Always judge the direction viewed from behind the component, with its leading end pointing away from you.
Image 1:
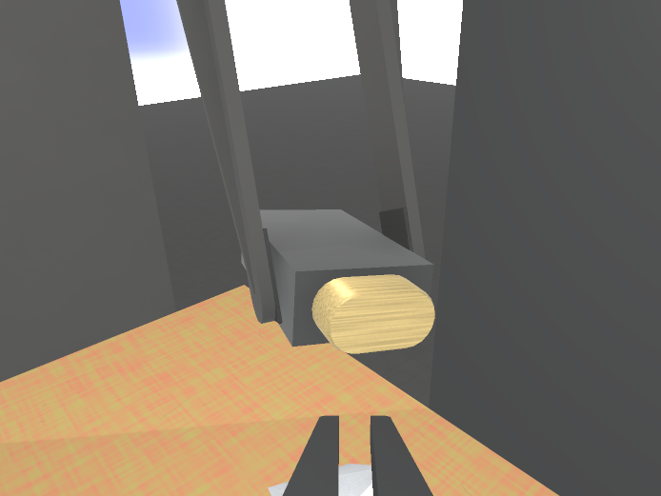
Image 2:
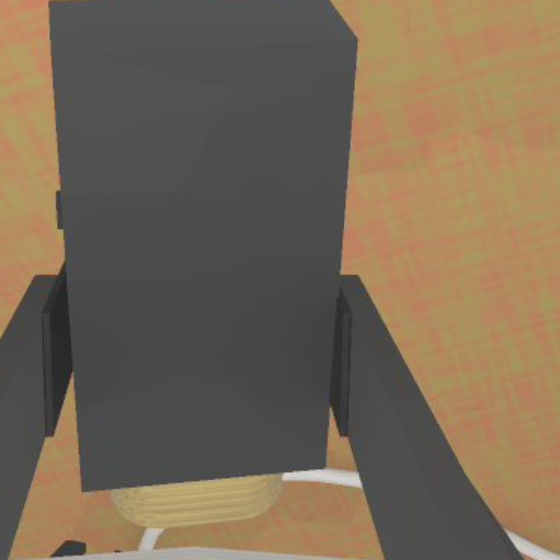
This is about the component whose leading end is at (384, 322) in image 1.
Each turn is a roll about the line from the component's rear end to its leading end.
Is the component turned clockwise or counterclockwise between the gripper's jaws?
Counterclockwise
